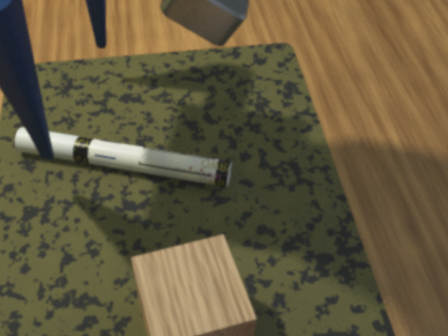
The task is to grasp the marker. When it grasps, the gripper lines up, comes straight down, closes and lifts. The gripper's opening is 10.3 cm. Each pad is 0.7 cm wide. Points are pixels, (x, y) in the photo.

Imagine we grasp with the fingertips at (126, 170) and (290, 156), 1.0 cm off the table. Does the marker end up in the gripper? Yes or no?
No
